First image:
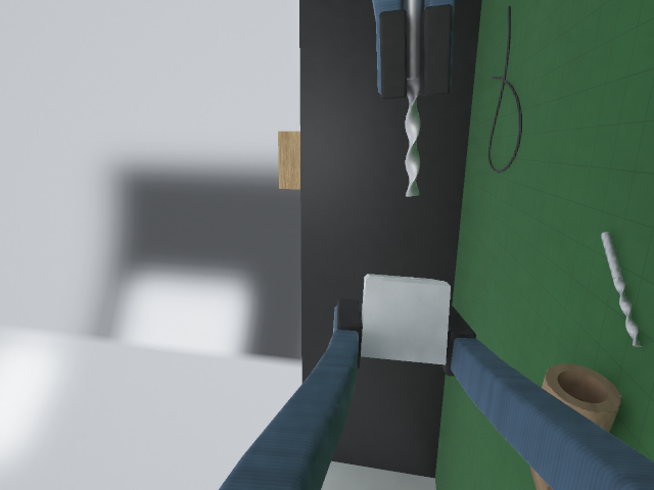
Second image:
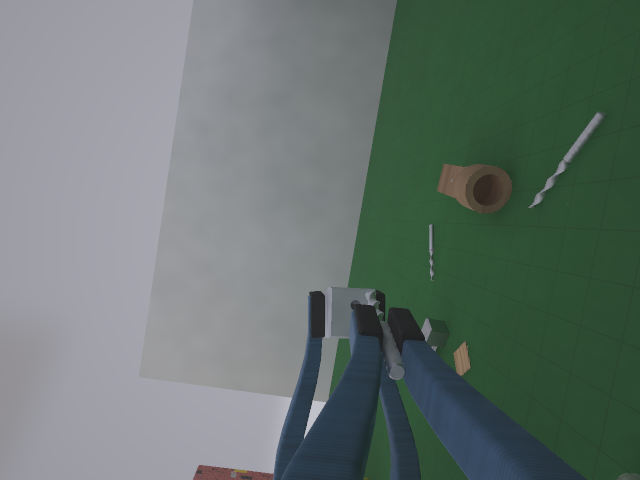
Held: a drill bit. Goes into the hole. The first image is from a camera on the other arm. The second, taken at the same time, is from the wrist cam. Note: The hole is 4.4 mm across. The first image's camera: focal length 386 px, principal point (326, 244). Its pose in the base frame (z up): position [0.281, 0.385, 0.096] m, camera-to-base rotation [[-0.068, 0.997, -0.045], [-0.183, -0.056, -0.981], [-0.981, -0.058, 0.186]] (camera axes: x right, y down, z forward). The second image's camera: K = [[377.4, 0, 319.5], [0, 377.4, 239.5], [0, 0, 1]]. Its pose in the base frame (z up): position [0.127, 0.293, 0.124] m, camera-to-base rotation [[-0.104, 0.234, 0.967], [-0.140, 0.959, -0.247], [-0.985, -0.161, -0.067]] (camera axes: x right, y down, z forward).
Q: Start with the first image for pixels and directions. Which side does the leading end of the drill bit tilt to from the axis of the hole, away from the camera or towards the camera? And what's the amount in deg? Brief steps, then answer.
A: If it were straight, the drill bit would be seen about 101° from end-on
It's seen about 76° from end-on
Its tail end leans 101 - 76 = 25° towards the camera, so its leading end points away from the camera
=> 25° away
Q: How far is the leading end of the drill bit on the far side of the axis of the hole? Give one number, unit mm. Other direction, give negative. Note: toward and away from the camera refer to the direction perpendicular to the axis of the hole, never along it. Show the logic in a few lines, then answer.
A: The first image: leading end at (412, 195), hole at (405, 277)
The second image: leading end at (370, 293), hole at (355, 305)
Let g be the gap along the axis, d the offset away from the first image's camera, and s the offset to the right in the first image
s ≈ 0.3 mm
In the first image it looks 23.0 mm out along the axis: 1.0 g + 0.02 d = 23.0
In the second image it looks -2.3 mm across the axis (down is positive): -0.89 d + 0.45 s = -2.3
Solving: g = 22.9 mm, d = 2.7 mm
=> +2.7
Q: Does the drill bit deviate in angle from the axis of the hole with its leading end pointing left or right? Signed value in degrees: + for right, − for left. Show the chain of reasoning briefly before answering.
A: Leading end at (412, 195)
30 mm back along its center line: (412, 79)
If it were straight, that would be at (419, 90)
The difference has a component of 7.5 px left
At about 3.83 px/mm, that's 7.5 / 3.83 = 2.0 mm
Its tail end leans asin(2.0 / 30) = 4° that way, so its leading end points right
=> +4
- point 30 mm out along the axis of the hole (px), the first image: (413, 167)
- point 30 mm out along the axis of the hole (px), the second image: (374, 299)
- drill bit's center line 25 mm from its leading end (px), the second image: (379, 320)
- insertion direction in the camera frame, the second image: [-0.11, 0.23, 0.97]
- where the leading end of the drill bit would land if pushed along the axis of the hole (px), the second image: (357, 299)
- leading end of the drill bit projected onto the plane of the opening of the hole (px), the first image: (407, 277)
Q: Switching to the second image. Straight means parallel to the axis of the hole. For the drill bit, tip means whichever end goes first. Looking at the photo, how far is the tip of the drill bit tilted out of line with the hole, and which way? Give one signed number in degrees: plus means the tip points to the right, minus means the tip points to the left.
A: 8°
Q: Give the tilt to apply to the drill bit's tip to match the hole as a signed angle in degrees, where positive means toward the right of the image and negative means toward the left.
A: -8°
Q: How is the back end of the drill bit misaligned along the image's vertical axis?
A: Tilted down
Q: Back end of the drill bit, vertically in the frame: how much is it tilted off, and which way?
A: 23°, down
